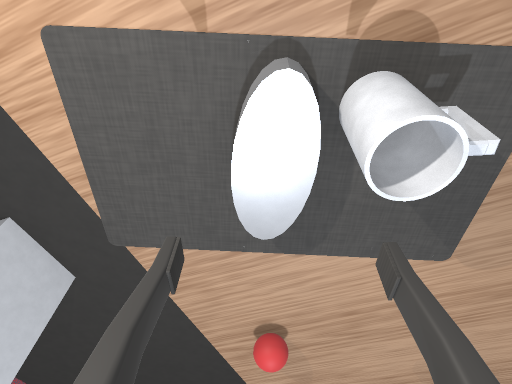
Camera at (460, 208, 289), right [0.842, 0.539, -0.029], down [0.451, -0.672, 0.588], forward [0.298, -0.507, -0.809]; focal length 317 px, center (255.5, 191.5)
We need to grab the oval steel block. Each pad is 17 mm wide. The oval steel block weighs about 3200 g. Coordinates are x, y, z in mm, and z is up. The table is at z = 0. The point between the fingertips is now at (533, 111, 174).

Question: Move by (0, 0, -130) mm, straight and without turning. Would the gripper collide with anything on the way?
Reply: Yes.

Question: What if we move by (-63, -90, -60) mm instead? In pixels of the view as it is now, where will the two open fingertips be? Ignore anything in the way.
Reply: (74, 225) and (207, 229)

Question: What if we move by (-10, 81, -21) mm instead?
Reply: (251, 94) and (487, 98)

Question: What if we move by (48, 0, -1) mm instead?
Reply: (259, 279) and (439, 284)

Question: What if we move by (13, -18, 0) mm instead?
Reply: (190, 275) and (372, 280)

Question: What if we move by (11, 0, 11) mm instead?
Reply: (197, 273) and (400, 278)

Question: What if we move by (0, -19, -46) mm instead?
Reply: (185, 214) and (337, 218)

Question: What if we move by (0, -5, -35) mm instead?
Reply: (191, 211) and (356, 215)

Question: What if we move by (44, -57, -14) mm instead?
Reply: (210, 307) and (358, 311)
